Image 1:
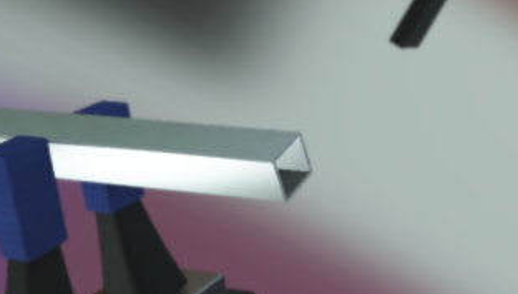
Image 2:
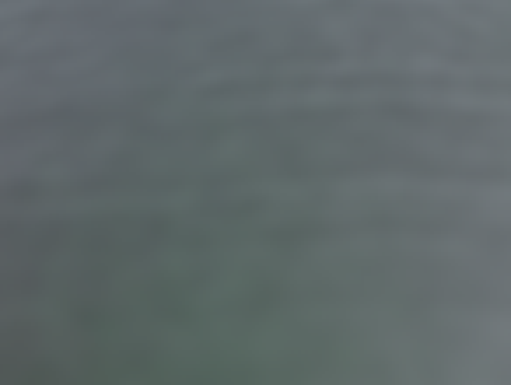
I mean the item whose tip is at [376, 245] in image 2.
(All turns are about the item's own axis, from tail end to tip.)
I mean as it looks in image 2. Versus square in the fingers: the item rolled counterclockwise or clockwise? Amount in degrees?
14° clockwise
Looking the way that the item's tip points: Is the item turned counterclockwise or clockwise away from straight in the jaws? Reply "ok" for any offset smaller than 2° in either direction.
clockwise
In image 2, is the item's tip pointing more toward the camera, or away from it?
away
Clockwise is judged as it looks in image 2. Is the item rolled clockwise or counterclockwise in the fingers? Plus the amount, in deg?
14° clockwise
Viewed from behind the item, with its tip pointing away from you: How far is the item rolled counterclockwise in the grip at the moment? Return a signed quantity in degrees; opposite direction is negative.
-14
